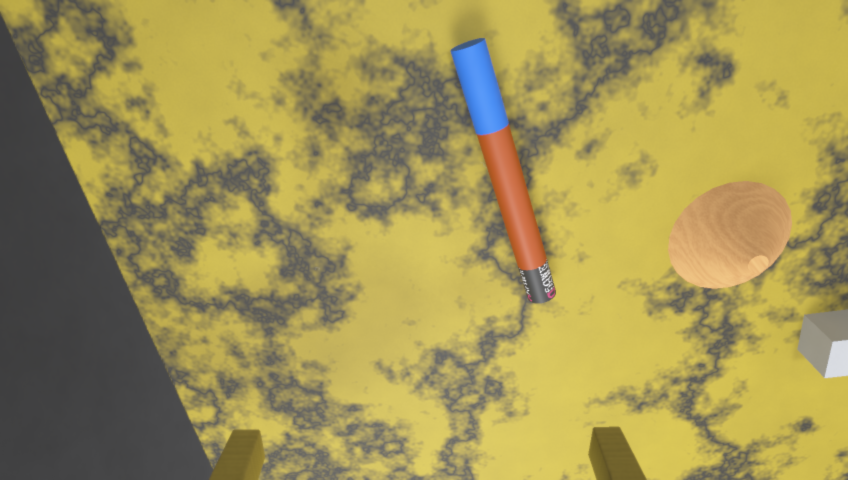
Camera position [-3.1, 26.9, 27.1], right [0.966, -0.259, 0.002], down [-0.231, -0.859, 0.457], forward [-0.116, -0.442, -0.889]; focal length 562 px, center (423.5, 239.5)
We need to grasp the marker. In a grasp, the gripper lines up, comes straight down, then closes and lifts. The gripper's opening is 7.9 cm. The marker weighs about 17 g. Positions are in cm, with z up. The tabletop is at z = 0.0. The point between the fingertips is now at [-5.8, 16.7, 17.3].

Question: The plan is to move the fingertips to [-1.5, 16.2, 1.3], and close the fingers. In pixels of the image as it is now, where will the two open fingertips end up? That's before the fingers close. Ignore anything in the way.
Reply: [431, 180] and [592, 179]

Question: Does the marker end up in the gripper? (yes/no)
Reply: no

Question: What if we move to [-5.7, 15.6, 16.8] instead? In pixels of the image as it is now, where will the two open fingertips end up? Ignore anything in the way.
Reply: [288, 458] and [595, 456]

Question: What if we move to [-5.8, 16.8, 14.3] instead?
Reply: [288, 362] and [562, 360]

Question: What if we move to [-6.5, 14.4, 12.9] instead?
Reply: [303, 391] and [542, 389]

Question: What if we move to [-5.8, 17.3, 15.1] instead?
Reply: [275, 367] and [566, 365]
